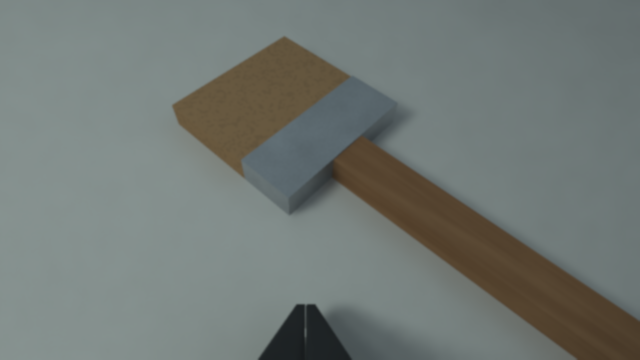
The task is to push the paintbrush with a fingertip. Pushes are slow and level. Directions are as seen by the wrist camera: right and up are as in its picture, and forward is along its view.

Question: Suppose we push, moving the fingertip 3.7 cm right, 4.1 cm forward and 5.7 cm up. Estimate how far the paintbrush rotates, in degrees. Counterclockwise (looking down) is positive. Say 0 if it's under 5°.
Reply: 19
